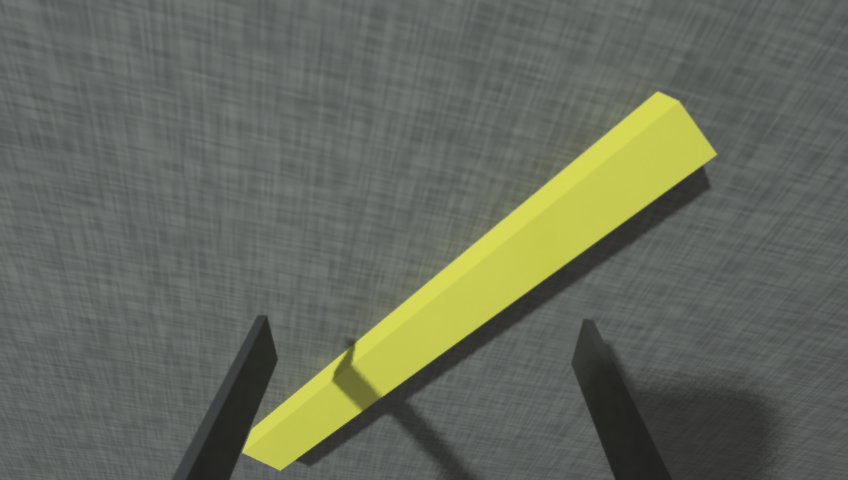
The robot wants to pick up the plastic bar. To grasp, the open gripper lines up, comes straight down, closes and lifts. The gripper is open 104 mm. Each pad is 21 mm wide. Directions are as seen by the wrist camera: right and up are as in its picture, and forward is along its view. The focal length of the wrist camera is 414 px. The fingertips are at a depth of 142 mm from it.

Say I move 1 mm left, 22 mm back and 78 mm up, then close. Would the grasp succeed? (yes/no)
no

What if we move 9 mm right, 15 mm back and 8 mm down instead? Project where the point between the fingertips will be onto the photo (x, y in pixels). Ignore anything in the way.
[455, 375]

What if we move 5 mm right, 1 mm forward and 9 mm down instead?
[440, 365]
